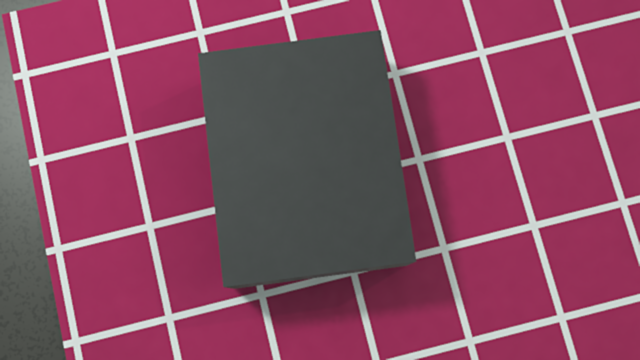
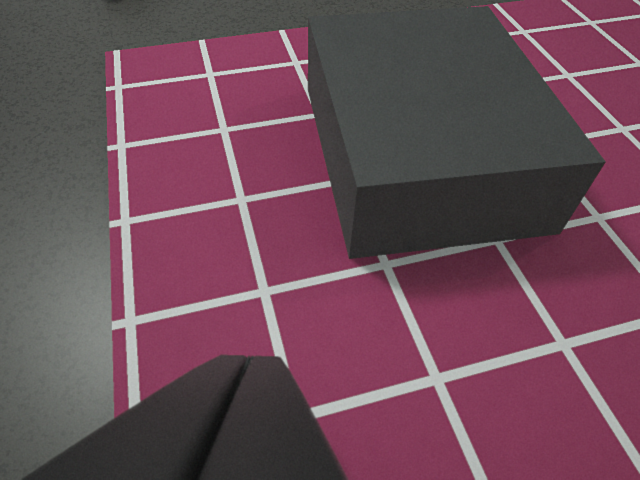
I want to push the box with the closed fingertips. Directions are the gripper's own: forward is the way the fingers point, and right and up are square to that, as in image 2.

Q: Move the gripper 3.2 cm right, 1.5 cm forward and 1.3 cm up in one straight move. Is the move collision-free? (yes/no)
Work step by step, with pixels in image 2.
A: Path of the gripper's tip: [250, 385] to [372, 320]
Height above the table: 1.8 cm to 1.8 cm
Nothing is in the way.
Answer: yes

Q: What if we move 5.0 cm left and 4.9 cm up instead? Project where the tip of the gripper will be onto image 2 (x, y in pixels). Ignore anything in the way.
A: [44, 185]

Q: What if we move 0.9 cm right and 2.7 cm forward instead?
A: [292, 345]

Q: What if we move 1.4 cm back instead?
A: [242, 412]
